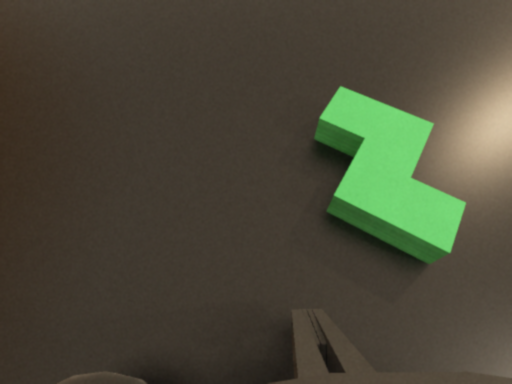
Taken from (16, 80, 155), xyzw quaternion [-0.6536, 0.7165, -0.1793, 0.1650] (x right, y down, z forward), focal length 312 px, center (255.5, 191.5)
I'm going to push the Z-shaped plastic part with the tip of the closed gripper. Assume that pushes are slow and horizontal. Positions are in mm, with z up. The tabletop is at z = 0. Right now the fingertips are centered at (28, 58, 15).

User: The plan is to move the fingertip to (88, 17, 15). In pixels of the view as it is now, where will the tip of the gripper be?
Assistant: (365, 188)

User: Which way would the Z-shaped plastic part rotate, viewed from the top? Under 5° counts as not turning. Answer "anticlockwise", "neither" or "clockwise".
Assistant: neither
